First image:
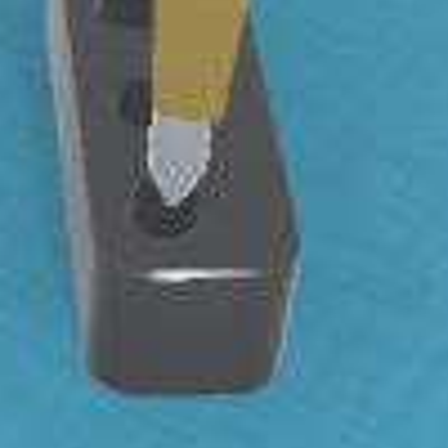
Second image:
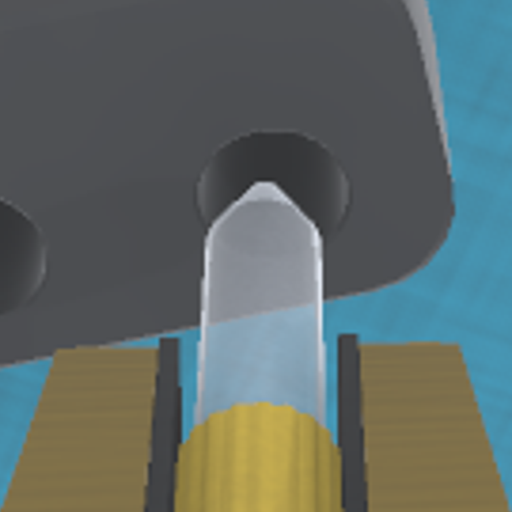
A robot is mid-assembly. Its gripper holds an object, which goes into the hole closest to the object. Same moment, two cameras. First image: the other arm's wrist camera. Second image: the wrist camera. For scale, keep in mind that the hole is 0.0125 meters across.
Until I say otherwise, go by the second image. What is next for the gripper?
It's lined up and straight, so push it straight in.
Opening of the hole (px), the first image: x=165, y=208
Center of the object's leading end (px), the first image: x=172, y=201
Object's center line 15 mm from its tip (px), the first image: x=180, y=131
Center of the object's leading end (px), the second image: x=264, y=193
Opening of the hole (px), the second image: x=273, y=197
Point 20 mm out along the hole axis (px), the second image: x=271, y=338
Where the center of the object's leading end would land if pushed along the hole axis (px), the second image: x=264, y=186
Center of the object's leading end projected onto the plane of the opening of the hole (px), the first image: x=172, y=206
